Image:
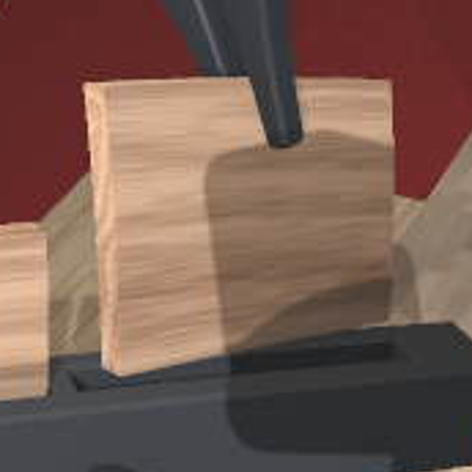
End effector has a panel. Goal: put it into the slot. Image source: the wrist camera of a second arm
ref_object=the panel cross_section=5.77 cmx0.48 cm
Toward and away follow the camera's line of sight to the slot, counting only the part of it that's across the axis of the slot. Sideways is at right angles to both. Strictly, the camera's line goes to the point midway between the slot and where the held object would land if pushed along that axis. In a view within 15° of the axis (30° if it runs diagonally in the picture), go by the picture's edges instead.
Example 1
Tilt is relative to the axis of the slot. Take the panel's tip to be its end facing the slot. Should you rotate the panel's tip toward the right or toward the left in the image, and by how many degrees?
Toward the left, 6°

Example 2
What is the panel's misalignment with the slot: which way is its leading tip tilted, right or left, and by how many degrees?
Right, 6 degrees

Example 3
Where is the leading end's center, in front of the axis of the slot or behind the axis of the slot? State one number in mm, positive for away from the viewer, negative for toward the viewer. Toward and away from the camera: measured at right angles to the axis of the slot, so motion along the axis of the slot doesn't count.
2.5

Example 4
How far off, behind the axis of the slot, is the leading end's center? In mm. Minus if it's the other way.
2.5

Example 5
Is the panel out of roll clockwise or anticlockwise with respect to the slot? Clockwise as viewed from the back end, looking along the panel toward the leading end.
Anticlockwise

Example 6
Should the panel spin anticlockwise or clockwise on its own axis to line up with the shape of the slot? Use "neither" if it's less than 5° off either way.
Clockwise

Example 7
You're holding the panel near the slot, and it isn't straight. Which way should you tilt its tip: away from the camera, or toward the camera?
away

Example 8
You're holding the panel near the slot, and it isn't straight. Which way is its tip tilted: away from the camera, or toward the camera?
toward

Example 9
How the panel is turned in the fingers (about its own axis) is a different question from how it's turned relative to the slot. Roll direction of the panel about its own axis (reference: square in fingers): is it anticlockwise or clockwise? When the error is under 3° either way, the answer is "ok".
ok
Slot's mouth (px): (254, 360)
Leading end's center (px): (262, 341)
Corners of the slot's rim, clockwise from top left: (69, 368), (396, 337), (415, 356), (80, 389)
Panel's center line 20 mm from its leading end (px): (262, 211)
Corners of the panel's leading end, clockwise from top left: (101, 368), (370, 313), (390, 320), (120, 377)
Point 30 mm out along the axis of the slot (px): (273, 171)
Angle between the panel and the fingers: 16°
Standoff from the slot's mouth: 2.2 mm
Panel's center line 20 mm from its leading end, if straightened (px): (275, 219)
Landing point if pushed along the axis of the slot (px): (260, 353)
